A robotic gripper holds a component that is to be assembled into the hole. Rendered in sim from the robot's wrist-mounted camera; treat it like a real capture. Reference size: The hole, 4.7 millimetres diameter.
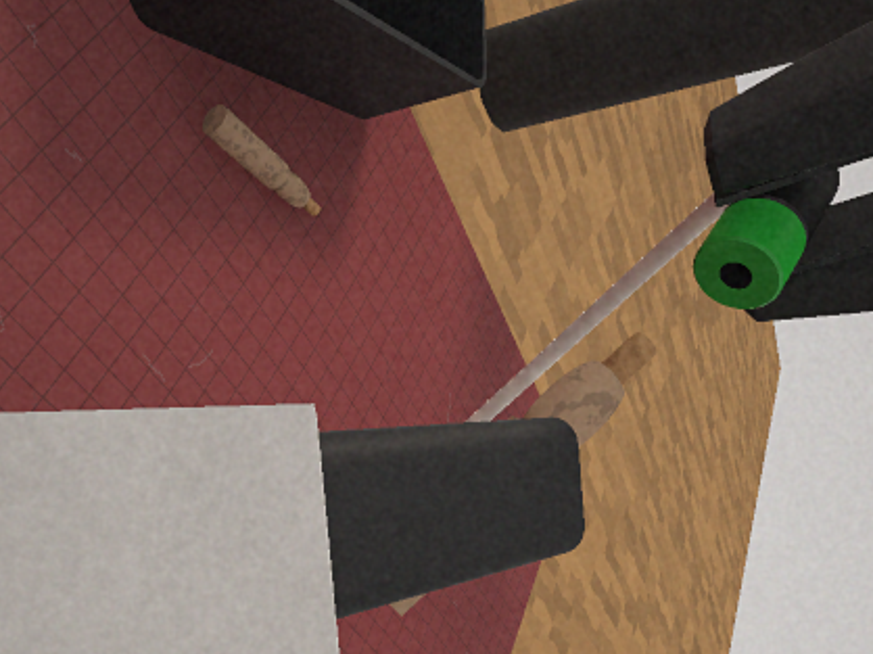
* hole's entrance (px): [735, 275]
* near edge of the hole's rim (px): [743, 264]
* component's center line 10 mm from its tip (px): [596, 387]
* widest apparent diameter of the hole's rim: 34 px
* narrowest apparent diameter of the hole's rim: 26 px
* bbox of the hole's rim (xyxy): [719, 262, 752, 289]
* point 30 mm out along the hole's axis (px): [644, 424]
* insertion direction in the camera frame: [0.55, -0.74, 0.38]
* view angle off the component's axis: 67°
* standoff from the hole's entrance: 10.8 mm
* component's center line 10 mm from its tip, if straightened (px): [615, 390]
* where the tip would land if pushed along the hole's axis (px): [675, 296]
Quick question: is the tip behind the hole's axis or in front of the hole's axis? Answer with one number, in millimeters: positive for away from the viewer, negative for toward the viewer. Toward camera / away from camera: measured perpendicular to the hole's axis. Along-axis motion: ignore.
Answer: 8.9
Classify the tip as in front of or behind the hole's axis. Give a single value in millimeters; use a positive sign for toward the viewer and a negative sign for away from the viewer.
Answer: -8.9
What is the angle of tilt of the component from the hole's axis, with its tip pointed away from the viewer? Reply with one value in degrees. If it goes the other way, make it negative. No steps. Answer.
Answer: -16
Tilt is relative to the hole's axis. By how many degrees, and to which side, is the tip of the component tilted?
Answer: 15° to the right
